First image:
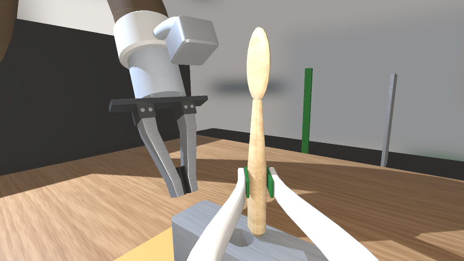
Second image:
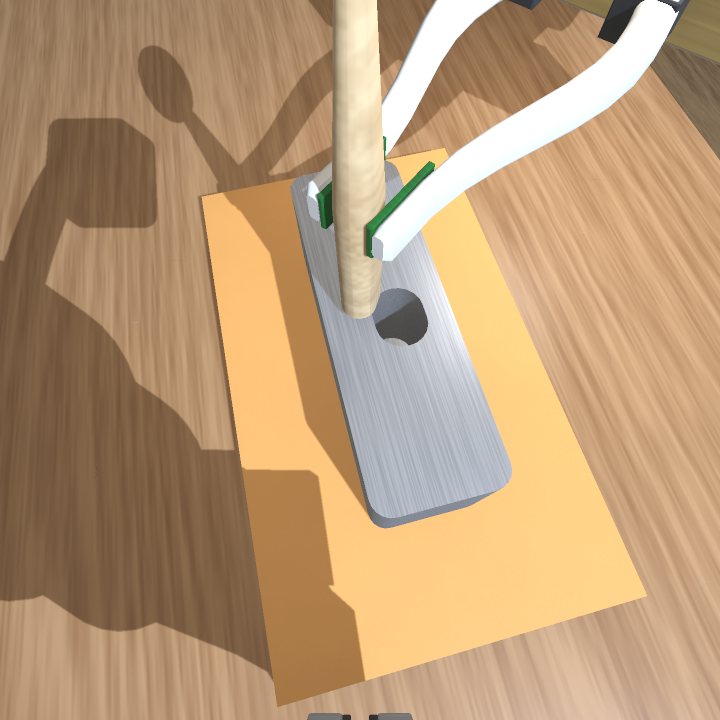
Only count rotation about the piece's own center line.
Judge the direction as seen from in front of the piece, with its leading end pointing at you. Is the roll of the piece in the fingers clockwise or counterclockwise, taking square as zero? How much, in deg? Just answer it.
clockwise, 22°
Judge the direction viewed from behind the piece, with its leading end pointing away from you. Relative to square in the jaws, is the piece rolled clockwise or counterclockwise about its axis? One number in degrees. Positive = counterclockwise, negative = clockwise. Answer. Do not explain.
22
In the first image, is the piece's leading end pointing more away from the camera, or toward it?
away
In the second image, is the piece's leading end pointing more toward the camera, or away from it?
away
